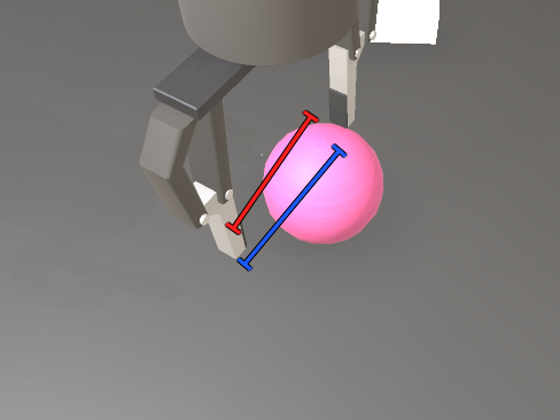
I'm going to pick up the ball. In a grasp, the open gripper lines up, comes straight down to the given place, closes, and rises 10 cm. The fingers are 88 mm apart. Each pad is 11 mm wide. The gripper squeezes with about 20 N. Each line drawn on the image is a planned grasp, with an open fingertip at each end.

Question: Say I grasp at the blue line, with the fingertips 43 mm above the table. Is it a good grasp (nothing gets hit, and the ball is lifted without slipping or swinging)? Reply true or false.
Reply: false
